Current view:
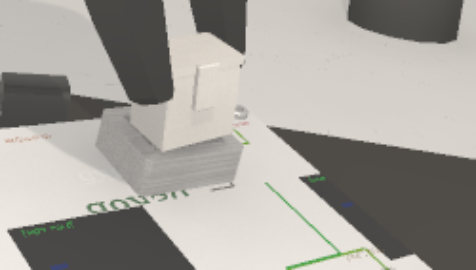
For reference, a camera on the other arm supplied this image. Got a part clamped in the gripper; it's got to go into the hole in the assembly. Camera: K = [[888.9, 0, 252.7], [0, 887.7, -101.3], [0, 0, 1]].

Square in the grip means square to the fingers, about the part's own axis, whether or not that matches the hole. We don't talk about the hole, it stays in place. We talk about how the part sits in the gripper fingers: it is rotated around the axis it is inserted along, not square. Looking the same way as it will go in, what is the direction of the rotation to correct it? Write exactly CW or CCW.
CCW
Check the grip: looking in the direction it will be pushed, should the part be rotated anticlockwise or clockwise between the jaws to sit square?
It should be rotated anticlockwise between the jaws.
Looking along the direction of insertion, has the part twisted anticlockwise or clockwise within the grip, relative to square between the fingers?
clockwise
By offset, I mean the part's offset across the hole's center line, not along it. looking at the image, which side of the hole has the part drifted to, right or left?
right
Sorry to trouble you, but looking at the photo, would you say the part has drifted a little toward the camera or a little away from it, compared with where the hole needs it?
toward
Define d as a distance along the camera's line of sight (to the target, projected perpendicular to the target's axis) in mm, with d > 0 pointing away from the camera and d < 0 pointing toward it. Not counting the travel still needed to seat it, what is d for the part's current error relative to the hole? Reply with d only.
-3.0
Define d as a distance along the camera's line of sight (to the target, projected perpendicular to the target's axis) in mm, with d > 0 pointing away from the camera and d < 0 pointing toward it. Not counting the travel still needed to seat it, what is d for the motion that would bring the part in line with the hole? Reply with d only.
3.0
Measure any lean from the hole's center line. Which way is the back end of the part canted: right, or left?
It's canted left.
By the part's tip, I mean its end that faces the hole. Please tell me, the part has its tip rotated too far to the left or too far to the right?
Too far to the right.
